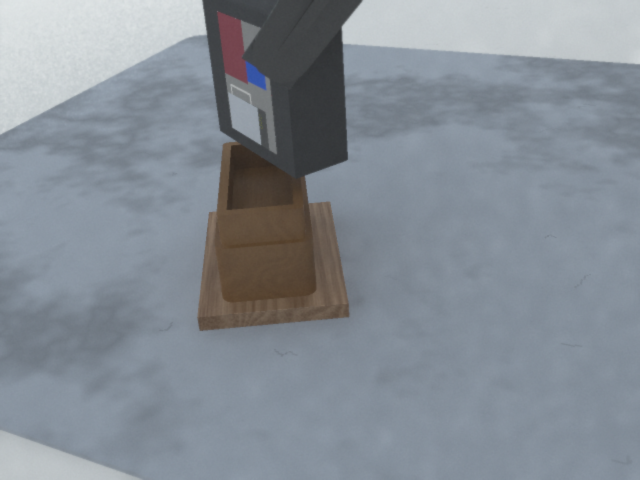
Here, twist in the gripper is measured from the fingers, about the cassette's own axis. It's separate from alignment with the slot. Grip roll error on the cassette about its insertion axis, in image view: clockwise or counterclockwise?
counterclockwise
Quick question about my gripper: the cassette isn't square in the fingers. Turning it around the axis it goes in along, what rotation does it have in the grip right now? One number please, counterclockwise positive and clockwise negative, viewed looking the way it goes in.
30°
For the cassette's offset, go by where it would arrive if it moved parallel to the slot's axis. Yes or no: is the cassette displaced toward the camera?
No
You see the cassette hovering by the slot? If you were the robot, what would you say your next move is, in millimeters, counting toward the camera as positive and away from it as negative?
+3.4 mm
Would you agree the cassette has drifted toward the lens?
No
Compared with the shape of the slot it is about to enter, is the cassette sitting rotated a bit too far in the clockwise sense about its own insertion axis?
No
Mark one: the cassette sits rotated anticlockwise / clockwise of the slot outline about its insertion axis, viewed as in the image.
anticlockwise
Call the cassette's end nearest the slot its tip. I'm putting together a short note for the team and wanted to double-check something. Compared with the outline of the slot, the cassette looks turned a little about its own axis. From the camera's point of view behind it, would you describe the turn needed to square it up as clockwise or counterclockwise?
Clockwise
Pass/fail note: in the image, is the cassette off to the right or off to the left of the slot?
Off to the right
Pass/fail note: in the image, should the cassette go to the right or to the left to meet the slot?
To the left
